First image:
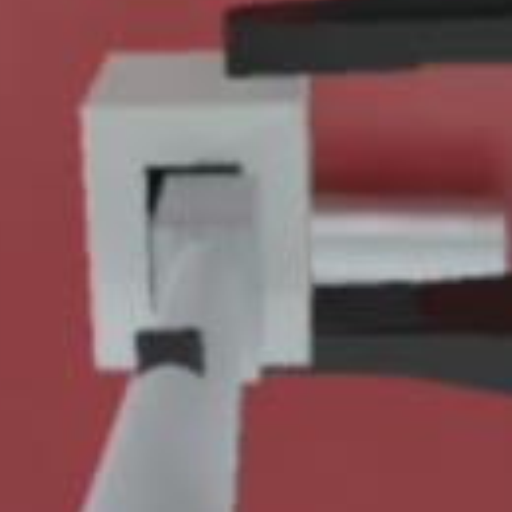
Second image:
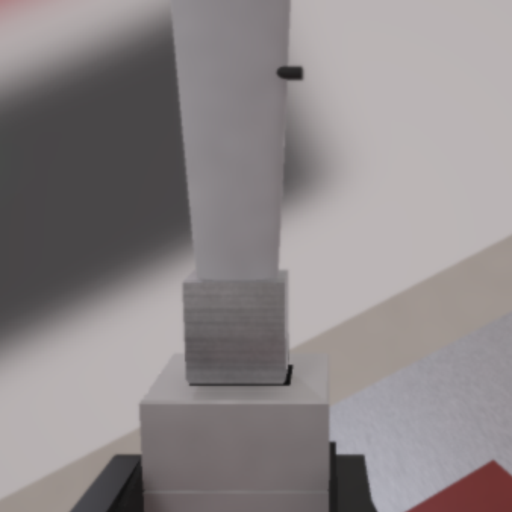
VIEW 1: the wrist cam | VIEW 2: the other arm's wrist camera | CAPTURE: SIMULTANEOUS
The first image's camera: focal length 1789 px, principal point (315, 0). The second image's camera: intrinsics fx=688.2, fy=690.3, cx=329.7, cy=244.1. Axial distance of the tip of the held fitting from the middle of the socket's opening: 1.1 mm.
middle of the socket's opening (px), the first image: (196, 239)
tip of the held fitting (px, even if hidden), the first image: (216, 244)
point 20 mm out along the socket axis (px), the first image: (180, 310)
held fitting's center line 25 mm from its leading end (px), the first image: (198, 338)
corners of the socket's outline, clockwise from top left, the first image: (144, 165), (242, 163), (248, 311), (151, 313)
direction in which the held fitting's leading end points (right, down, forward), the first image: [0.02, -0.22, 0.98]
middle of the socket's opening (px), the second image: (243, 374)
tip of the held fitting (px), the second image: (239, 373)
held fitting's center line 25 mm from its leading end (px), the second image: (236, 227)
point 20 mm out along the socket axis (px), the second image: (240, 261)
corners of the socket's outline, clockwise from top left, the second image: (200, 364), (293, 364), (290, 386), (188, 386)
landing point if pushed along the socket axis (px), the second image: (239, 379)
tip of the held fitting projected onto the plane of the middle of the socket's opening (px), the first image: (217, 241)
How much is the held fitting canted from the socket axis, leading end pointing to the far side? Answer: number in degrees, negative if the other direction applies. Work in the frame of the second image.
0.0
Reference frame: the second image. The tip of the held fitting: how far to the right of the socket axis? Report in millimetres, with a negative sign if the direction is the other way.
-0.6
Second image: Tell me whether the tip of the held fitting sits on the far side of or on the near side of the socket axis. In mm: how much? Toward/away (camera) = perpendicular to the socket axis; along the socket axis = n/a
2.2 mm to the near side
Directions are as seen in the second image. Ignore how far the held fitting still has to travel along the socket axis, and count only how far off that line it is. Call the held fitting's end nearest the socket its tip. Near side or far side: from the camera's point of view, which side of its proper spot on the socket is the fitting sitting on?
Near side
